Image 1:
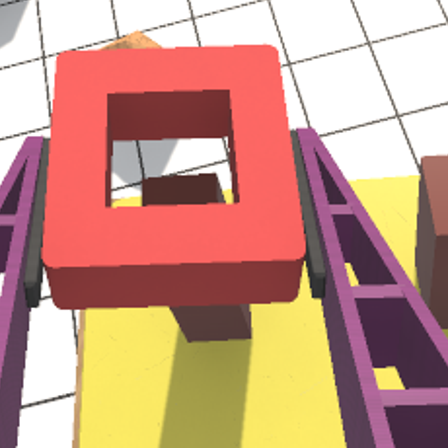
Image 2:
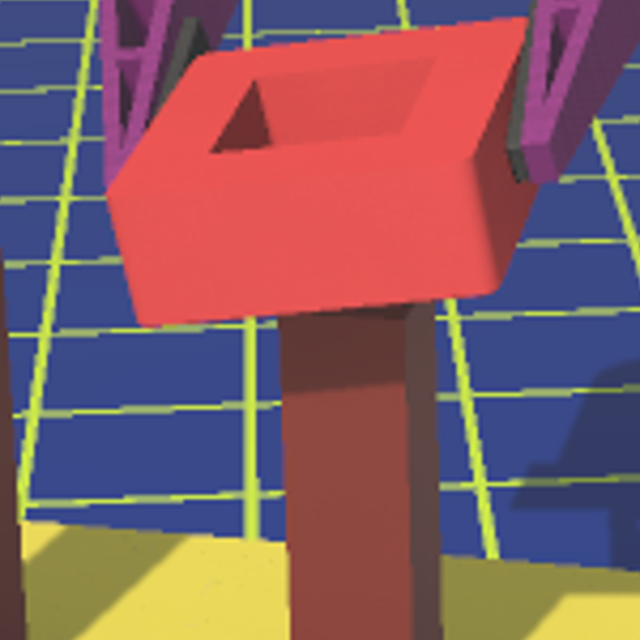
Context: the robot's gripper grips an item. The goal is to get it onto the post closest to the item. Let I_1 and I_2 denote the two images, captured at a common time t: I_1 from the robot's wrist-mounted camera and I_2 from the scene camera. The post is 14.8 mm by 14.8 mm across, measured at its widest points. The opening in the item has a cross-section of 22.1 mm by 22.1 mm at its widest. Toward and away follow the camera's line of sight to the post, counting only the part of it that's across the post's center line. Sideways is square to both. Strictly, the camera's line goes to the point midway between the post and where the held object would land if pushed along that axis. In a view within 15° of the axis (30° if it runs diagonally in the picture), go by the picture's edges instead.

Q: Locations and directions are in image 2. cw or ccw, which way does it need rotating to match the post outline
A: cw

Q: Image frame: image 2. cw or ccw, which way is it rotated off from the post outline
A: ccw

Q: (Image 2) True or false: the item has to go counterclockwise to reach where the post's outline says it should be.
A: False.

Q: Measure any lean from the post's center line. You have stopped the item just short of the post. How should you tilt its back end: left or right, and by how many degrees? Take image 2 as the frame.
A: Right, 10°

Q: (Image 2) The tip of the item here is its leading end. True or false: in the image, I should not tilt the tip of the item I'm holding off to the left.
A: False

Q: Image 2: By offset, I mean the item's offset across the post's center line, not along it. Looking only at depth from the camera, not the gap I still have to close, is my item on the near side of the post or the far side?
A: It's on the near side.

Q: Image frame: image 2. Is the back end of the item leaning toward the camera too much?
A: Yes

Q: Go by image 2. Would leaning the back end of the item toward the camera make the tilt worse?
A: Yes
